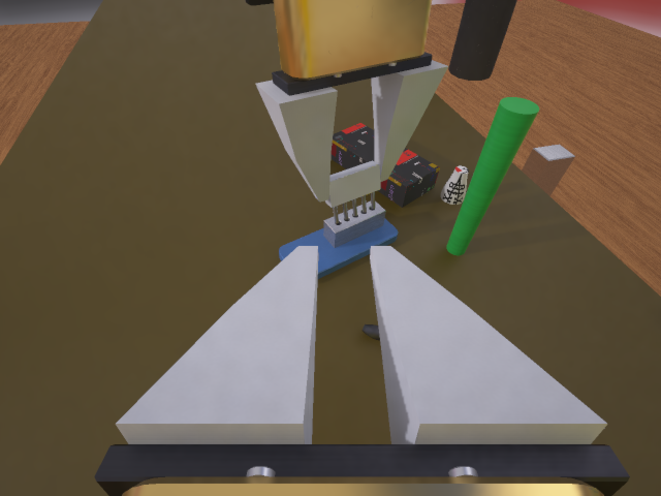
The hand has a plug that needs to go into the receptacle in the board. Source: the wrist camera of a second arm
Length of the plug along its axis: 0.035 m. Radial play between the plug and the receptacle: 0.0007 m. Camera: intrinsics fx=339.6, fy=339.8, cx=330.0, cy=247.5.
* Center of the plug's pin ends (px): (355, 214)
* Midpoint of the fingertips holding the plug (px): (352, 189)
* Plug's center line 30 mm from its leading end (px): (351, 178)
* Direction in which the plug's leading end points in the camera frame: [0.13, 0.80, 0.59]
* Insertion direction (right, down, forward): [-0.02, 0.67, 0.74]
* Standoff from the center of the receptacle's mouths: 5.6 mm
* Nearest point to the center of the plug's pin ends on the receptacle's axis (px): (356, 209)
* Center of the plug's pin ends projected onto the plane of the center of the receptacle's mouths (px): (354, 220)
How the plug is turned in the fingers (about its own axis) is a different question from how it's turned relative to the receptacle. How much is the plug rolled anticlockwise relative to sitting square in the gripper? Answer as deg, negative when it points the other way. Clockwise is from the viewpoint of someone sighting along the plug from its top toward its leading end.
0
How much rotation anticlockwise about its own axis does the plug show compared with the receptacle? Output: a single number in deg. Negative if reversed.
-4
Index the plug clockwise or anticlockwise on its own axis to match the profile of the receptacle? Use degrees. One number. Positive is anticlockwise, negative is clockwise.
+4
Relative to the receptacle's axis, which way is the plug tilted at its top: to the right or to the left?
Left
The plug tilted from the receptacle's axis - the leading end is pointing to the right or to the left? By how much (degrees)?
Right, 10°
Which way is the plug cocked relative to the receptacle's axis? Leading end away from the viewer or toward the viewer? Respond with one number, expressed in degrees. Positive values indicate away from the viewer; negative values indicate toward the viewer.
-11
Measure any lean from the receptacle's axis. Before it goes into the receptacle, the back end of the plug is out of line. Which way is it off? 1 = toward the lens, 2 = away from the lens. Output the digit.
2
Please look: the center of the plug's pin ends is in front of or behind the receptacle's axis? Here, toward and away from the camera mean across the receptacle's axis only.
In front
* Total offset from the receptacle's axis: 5.8 mm
